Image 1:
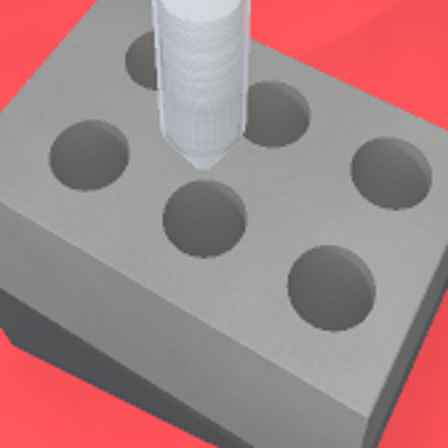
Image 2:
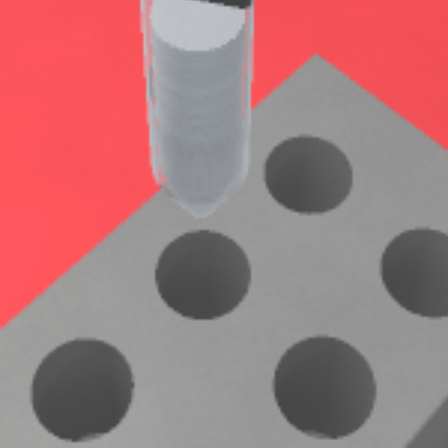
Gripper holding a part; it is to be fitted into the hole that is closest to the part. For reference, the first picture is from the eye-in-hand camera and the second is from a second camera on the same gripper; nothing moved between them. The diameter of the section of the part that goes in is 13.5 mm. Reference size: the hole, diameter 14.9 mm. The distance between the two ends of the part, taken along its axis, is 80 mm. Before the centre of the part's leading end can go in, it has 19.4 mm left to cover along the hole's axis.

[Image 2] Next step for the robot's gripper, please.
It's lined up and straight, so guide it straight in.
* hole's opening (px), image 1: [204, 217]
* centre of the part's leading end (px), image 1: [203, 160]
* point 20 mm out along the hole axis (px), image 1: [203, 157]
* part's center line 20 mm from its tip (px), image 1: [202, 90]
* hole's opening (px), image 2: [203, 273]
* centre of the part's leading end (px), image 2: [200, 207]
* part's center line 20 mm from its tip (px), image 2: [199, 128]
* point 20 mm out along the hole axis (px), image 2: [202, 205]
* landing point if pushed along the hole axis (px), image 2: [201, 273]
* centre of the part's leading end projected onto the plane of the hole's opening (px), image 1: [204, 219]
